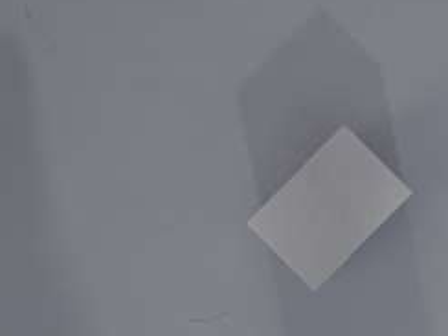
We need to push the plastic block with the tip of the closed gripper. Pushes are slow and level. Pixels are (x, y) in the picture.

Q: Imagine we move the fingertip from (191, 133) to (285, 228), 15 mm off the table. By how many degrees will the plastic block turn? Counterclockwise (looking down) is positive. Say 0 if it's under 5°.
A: 27
